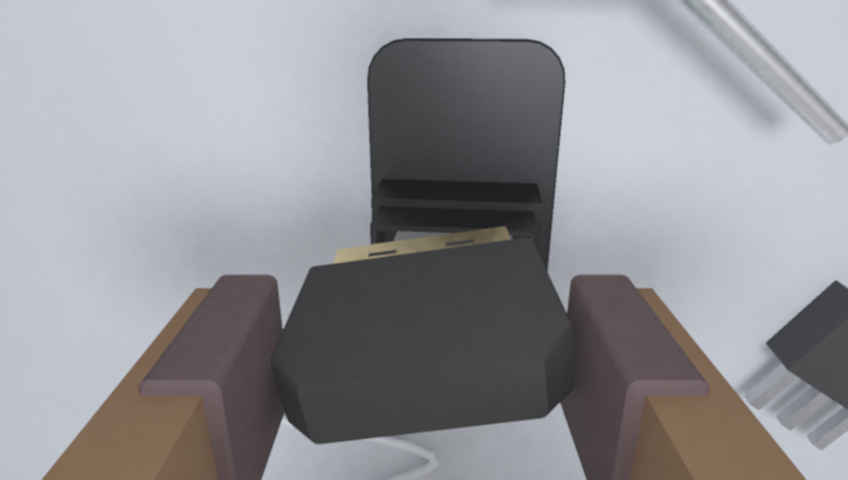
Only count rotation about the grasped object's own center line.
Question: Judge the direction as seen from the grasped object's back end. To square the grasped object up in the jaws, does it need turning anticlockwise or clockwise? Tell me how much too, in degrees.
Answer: clockwise, 8°

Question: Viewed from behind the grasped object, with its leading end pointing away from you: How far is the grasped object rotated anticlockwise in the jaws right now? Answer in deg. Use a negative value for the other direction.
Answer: 8

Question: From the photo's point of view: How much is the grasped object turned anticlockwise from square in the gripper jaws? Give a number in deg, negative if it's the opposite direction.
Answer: 8

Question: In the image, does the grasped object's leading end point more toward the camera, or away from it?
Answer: away

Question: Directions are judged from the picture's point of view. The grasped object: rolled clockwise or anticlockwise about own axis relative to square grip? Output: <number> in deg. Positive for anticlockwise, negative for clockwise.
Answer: 8
